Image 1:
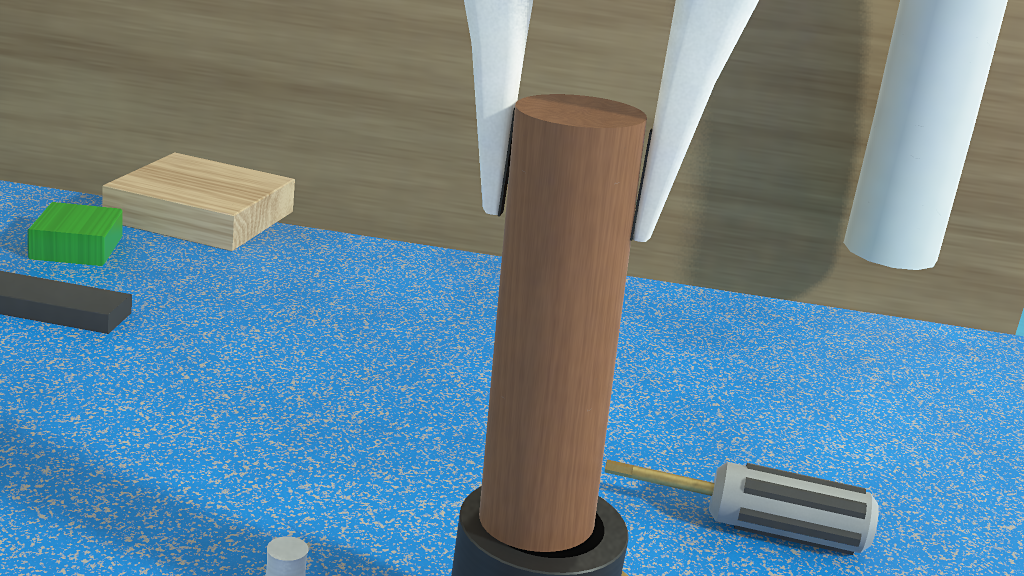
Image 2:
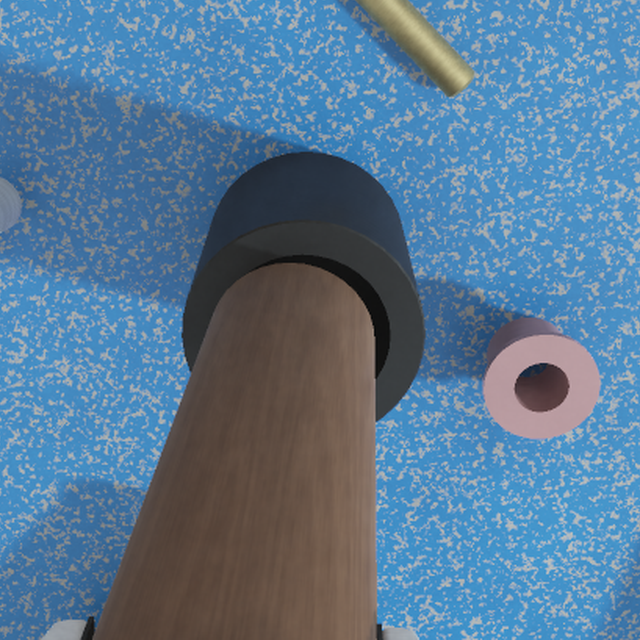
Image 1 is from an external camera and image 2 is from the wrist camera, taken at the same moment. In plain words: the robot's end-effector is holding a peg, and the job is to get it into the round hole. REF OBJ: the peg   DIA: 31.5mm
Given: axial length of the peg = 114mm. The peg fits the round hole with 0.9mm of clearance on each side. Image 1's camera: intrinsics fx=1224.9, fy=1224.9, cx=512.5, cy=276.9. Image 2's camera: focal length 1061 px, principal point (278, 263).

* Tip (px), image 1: (536, 518)
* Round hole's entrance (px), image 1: (544, 521)
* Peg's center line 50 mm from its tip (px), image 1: (554, 352)
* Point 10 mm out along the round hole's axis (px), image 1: (549, 490)
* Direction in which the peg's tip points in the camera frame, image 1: [-0.09, 0.93, 0.37]
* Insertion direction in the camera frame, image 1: [-0.13, 0.92, 0.38]
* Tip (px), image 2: (291, 340)
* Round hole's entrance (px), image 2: (303, 336)
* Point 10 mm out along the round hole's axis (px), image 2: (302, 358)
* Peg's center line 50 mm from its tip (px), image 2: (267, 477)
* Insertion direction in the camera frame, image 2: [0.04, -0.33, 0.94]
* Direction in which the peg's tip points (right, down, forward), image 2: [0.08, -0.33, 0.94]
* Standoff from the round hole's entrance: 1 mm
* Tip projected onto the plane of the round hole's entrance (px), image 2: (291, 339)
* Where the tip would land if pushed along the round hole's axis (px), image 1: (536, 520)

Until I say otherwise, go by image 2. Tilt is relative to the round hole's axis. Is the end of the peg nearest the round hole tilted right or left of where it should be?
right

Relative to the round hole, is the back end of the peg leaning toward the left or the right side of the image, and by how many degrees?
Toward the left side, 3 degrees

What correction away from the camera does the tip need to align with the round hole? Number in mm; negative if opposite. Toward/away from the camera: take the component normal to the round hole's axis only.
-1

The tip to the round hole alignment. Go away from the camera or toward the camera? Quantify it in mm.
Toward, 1 mm

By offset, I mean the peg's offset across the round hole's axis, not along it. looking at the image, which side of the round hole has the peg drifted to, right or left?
left

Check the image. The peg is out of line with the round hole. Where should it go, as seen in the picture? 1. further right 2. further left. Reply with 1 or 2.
1
